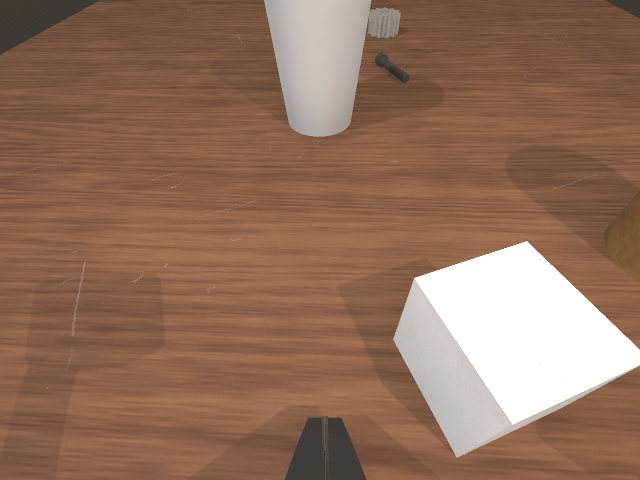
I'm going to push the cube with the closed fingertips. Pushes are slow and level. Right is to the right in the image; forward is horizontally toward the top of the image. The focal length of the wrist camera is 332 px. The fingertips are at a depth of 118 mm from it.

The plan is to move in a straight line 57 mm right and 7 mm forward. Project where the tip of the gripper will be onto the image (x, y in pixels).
(479, 403)

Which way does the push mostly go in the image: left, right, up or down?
right

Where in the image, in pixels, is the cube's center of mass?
(492, 347)

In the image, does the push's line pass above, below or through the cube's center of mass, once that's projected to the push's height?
Below it

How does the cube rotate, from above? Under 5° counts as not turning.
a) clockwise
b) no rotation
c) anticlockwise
c
